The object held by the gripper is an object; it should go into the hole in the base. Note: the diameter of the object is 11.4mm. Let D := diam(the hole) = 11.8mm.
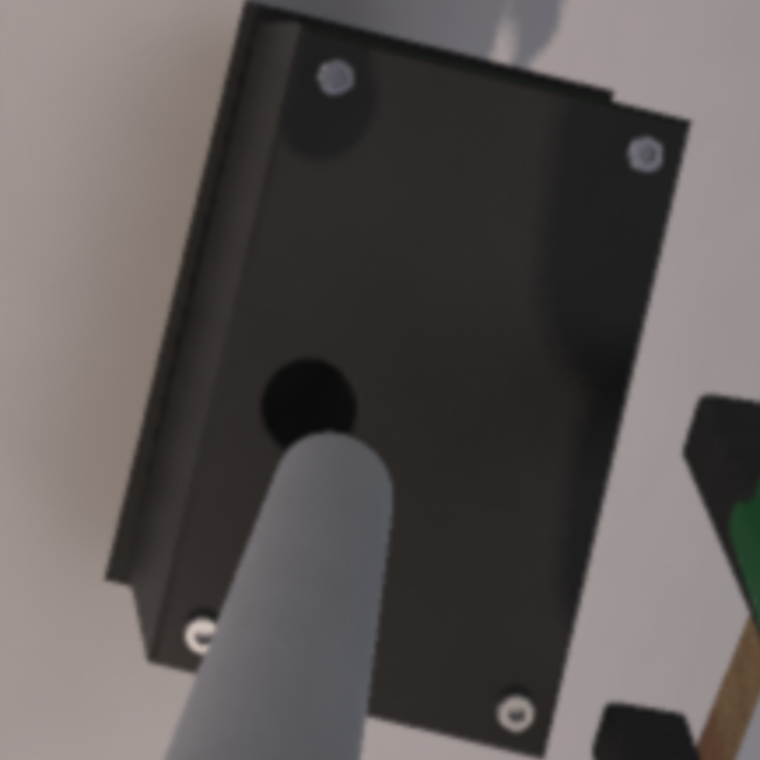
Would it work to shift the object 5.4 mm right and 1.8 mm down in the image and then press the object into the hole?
No. Swing the object's rear end 16.0 deg right, pivoting on its tip. Then make that move, and guide it straight in.

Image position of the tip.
[333, 492]

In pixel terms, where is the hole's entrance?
[310, 407]

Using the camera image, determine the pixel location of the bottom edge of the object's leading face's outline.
[333, 550]

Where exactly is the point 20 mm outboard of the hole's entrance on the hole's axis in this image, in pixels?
[345, 454]

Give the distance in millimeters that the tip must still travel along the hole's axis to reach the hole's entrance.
39.3 mm

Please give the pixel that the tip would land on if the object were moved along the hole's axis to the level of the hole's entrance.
[267, 393]
